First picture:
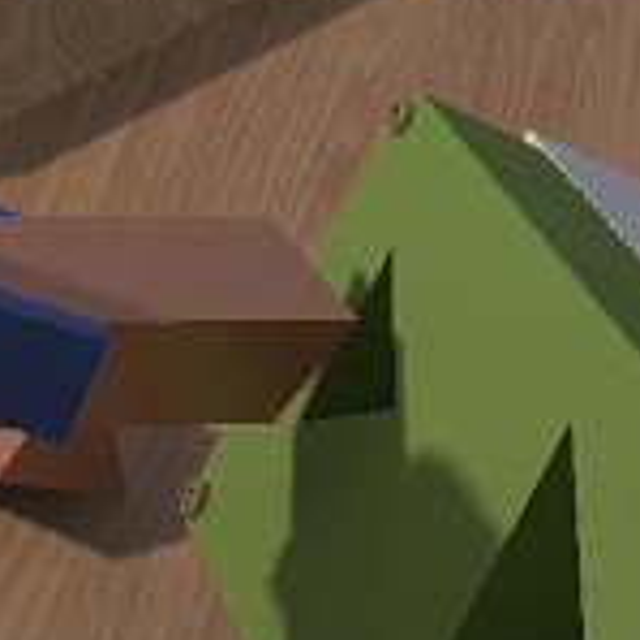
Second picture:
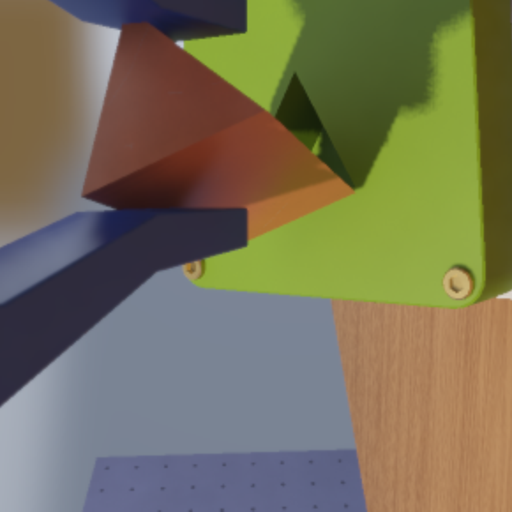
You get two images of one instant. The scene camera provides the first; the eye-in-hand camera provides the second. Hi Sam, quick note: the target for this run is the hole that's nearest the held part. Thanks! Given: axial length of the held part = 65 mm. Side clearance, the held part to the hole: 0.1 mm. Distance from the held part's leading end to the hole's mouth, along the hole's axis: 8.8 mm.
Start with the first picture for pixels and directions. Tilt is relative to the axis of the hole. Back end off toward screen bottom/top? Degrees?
Toward screen bottom, 21°
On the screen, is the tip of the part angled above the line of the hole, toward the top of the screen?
Yes
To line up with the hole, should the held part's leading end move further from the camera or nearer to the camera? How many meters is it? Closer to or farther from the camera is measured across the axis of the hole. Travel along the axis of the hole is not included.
nearer, 0.0086 m
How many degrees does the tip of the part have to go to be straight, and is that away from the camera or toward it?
8°, toward the camera
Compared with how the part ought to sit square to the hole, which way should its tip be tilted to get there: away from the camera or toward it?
Toward it
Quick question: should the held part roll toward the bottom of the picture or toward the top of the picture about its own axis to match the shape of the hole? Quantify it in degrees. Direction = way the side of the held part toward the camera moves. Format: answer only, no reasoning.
down, 25 deg
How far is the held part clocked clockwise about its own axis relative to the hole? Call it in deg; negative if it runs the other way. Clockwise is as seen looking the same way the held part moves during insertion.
-25
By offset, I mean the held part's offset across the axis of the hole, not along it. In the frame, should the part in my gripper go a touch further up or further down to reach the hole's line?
down
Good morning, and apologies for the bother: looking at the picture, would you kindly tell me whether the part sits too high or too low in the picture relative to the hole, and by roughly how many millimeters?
Too high, by 1.7 mm
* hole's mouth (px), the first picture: (361, 358)
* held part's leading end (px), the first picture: (300, 319)
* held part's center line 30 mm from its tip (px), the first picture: (136, 321)
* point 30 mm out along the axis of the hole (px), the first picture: (203, 289)
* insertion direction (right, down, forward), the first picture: [0.85, 0.44, 0.29]
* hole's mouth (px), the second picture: (295, 148)
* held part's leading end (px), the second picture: (277, 184)
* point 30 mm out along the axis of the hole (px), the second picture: (216, 144)
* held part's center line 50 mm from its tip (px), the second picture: (192, 126)
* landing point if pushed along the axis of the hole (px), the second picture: (298, 184)
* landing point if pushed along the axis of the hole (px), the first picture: (345, 339)
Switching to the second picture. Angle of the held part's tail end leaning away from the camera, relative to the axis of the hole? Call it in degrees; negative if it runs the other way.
-18
